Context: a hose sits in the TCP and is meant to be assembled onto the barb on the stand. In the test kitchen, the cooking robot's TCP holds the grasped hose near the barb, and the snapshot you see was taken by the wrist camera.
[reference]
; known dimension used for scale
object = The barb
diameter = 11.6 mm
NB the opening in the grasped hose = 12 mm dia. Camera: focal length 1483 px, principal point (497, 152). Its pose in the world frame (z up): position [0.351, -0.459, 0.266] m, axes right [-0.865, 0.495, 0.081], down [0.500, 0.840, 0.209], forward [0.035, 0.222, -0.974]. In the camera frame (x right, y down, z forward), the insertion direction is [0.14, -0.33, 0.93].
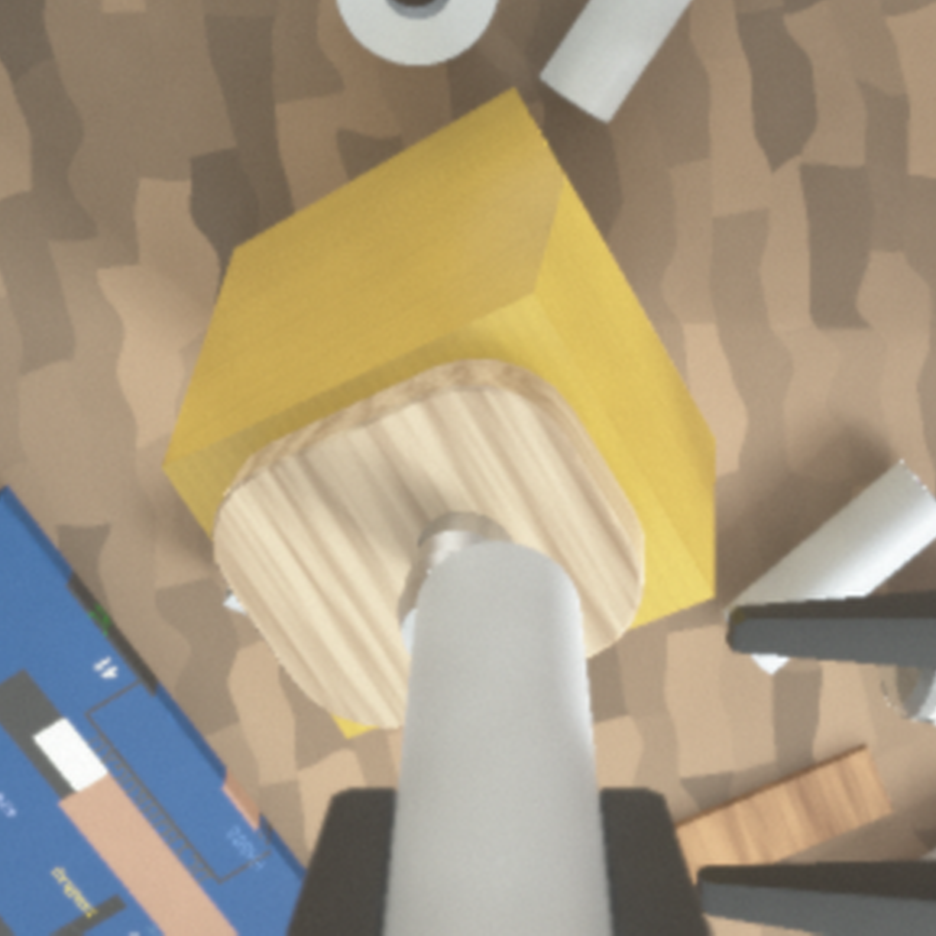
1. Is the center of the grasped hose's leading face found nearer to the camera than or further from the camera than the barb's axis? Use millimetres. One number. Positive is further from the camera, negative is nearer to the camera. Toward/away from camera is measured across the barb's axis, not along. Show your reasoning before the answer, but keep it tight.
Leading end at (497, 613), barb at (444, 637)
Gap along the axis ≈ 17.1 mm
Pushed straight on, it lands at (521, 507)
Its miss has a component of 145.8 px nearer to the camera
Scale that way ≈ 8.24 px/mm
Offset = 145.8 / 8.24 = 17.7 mm
Final answer: -17.7

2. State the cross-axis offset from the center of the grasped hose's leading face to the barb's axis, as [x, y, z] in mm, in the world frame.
[14.6, 10.2, -3.8]

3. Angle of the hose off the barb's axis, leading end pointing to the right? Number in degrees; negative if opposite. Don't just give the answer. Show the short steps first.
Leading end at (497, 613)
30 mm back along its center line: (497, 855)
If it were straight, that would be at (438, 879)
The difference has a component of 51.8 px to the right
At about 14.45 px/mm, that's 51.8 / 14.45 = 3.6 mm
Its tail end leans asin(3.6 / 30) = 7° that way, so its leading end points to the left
Final answer: -7

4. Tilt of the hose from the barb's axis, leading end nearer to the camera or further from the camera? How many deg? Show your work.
Leading end at (497, 613)
30 mm back along its center line: (497, 855)
If it were straight, that would be at (438, 879)
The difference has a component of 34.9 px nearer to the camera
At about 11.07 px/mm, that's 34.9 / 11.07 = 3.2 mm
Its tail end leans asin(3.2 / 30) = 6° that way, so its leading end points further from the camera
Final answer: Further, 6 degrees

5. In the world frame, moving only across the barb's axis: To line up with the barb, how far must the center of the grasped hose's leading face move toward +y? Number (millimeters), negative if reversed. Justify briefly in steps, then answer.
Move to the right ≈ -4.4 mm, along [-0.72, 0.67, 0.19]
Move further from the camera ≈ 17.7 mm, along [0.65, 0.74, -0.17]
y: -4.4 × 0.67 + 17.7 × 0.74 = 10.1 mm
Final answer: 10.1

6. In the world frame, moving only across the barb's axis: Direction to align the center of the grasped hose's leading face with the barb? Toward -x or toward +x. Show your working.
Move to the right ≈ -4.4 mm, along [-0.72, 0.67, 0.19]
Move further from the camera ≈ 17.7 mm, along [0.65, 0.74, -0.17]
x: -4.4 × -0.72 + 17.7 × 0.65 = 14.7 mm
Final answer: +x
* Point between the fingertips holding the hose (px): (498, 806)
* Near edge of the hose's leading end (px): (515, 541)
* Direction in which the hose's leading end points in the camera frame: [0.00, -0.26, 0.97]
